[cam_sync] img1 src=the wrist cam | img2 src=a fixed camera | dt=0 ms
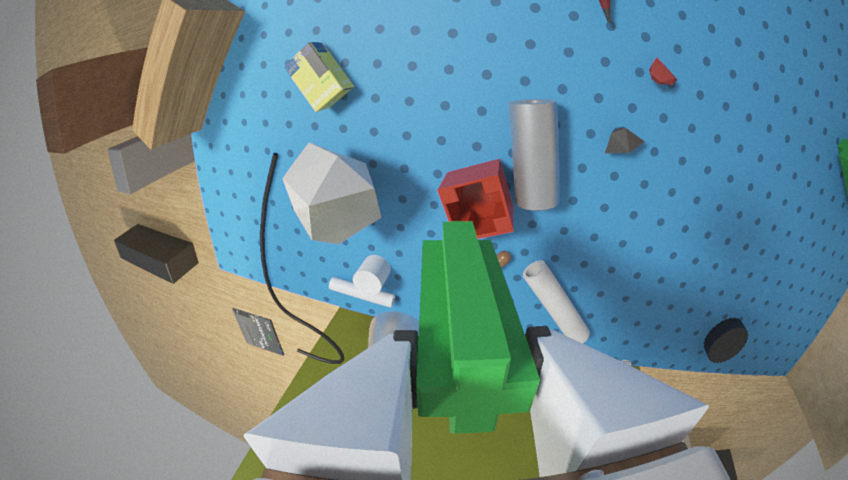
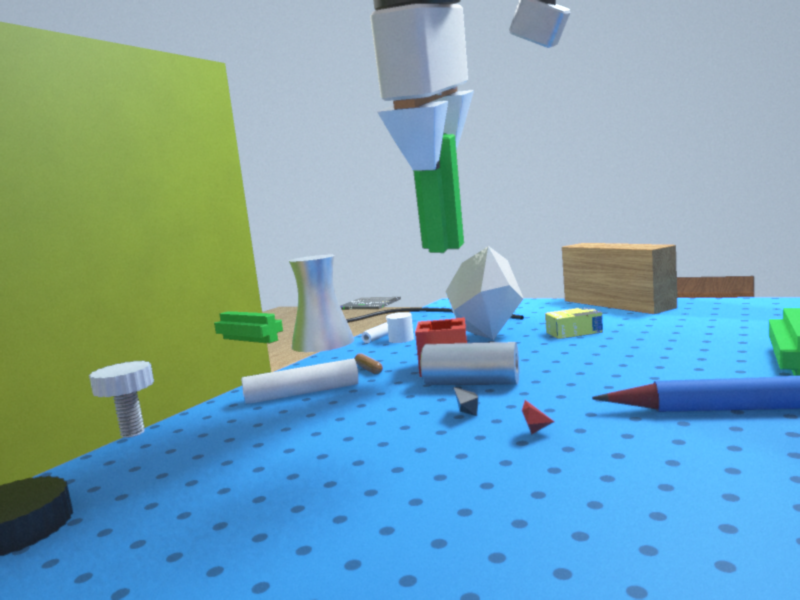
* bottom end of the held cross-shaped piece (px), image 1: (456, 251)
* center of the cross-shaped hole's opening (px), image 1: (475, 210)
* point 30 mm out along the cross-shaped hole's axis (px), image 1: (470, 232)
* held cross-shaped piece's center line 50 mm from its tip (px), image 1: (466, 318)
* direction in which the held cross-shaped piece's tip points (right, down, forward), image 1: [0.01, -0.43, 0.90]
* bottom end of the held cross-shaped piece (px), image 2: (443, 246)
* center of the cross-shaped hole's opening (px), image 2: (440, 324)
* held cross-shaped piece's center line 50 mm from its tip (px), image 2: (437, 185)
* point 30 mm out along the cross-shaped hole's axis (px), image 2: (437, 288)
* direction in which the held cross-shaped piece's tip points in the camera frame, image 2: [0.12, 0.91, 0.40]
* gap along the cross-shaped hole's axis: 63.1 mm
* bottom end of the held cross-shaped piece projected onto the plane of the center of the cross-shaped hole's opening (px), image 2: (450, 323)
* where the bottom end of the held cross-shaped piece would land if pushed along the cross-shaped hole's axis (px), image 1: (471, 199)
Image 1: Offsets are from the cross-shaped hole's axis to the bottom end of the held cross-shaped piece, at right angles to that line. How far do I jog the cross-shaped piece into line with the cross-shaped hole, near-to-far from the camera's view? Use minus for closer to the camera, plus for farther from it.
+6.7 mm
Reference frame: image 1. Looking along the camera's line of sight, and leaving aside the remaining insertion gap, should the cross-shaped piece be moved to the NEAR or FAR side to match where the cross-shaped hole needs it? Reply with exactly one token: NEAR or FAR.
FAR
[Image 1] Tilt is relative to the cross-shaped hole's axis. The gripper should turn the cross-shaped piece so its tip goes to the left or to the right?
So the tip goes to the right.
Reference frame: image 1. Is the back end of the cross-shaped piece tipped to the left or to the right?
right
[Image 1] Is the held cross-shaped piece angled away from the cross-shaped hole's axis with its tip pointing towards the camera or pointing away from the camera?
away
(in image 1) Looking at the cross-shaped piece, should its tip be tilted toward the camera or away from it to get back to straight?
toward
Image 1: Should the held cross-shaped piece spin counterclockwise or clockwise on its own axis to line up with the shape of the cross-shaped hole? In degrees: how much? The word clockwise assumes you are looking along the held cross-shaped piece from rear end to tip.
counterclockwise, 19 deg
